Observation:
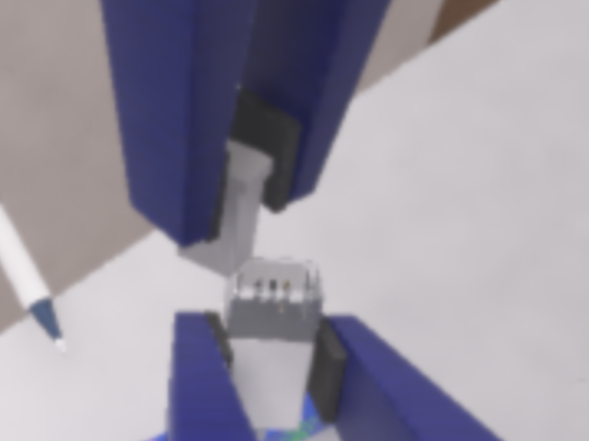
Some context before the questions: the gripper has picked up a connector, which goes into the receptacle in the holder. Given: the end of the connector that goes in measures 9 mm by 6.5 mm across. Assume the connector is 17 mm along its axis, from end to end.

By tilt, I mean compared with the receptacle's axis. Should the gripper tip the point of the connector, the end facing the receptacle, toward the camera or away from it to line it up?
Toward the camera
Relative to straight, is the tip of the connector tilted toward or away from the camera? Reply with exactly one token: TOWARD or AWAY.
AWAY
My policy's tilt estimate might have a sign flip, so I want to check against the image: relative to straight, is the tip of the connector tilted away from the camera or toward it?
The tip is tilted away from the camera.
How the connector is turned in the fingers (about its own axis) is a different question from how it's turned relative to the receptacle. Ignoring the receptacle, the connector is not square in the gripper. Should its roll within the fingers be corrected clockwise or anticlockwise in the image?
Clockwise
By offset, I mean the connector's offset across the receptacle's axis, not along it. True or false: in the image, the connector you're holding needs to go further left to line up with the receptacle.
False
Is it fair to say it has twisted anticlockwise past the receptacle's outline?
No
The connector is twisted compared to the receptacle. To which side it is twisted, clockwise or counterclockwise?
Clockwise
